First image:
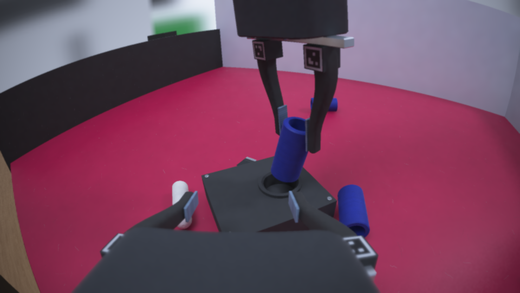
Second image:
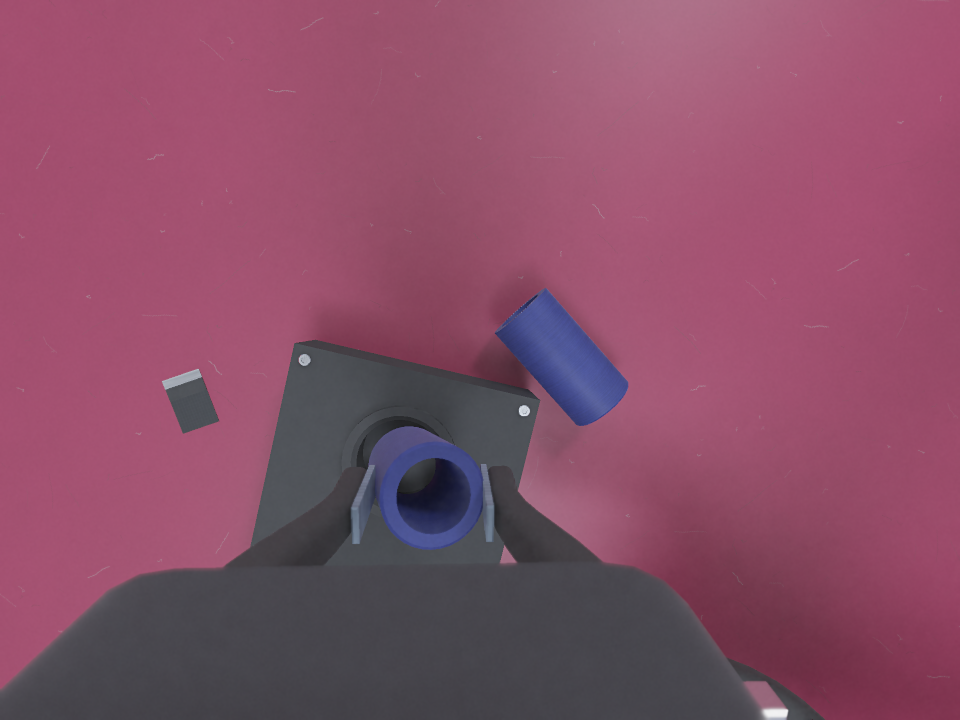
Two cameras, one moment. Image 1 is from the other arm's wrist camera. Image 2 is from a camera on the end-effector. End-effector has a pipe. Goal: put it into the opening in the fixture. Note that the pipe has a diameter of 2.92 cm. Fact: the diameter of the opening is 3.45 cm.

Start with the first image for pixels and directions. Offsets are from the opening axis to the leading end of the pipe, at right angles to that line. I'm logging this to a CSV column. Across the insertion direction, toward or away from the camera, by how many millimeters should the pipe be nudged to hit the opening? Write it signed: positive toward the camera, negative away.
-1.6

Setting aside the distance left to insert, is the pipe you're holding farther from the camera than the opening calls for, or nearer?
Nearer

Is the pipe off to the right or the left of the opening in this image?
The right

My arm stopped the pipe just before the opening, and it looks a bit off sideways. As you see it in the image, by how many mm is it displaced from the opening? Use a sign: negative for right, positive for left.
-5.0 mm

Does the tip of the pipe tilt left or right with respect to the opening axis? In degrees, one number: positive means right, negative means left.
-13

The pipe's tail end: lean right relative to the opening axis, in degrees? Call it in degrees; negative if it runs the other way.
13

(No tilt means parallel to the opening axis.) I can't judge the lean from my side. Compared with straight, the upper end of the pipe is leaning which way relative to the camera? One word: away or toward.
toward

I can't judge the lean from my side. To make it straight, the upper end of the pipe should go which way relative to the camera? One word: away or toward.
away

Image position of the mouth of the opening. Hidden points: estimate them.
(280, 181)

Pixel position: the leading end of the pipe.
(285, 171)

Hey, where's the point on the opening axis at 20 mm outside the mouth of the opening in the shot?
(280, 165)

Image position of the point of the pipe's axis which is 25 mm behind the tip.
(291, 152)

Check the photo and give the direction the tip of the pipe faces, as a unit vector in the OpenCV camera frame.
[-0.18, 0.80, 0.57]

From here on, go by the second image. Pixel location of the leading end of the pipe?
(408, 466)

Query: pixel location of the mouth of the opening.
(399, 464)

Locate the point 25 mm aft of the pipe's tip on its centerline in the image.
(418, 477)

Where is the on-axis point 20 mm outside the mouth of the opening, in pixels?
(394, 479)

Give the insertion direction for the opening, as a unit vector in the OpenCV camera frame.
[-0.03, -0.07, 1.00]

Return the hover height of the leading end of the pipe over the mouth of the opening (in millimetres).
12.8

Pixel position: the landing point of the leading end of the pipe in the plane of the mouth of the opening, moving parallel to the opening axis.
(411, 457)

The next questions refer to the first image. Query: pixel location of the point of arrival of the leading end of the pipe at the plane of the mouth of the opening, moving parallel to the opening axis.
(285, 182)
